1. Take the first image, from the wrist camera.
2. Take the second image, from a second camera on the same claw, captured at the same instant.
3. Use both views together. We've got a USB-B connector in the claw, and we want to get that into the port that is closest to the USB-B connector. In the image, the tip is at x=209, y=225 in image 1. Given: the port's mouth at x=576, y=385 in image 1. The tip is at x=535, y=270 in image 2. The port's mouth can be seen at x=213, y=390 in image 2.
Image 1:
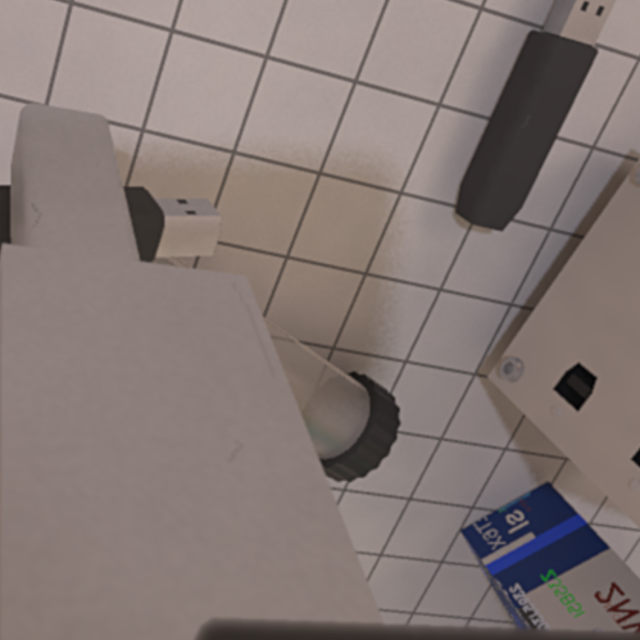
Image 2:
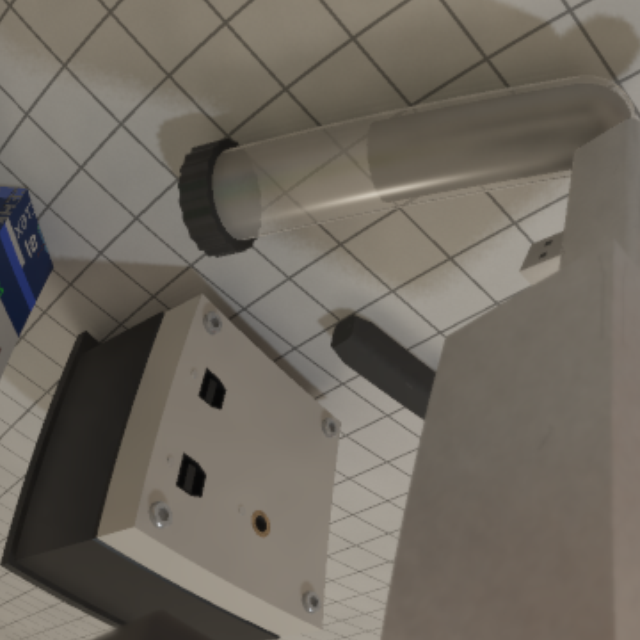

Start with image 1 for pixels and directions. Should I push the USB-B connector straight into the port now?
Not yet. Tilt the USB-B connector's back end 18° toward the top of the picture and 11° away from the viewer, pivoting on its tip. Turn it 9° anticlockwise, as seen from its back end. Move the USB-B connector 3.7 mm toward the bottom of the picture and 1.4 mm toward the viewer. Then guide it straight in.
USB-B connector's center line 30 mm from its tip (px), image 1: x=46, y=227
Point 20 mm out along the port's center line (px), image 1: x=502, y=357
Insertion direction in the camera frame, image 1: [0.90, 0.31, 0.31]
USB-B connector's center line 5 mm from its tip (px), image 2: x=554, y=263
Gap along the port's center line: 87.3 mm
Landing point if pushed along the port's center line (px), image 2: x=223, y=390
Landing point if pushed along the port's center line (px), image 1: x=578, y=366
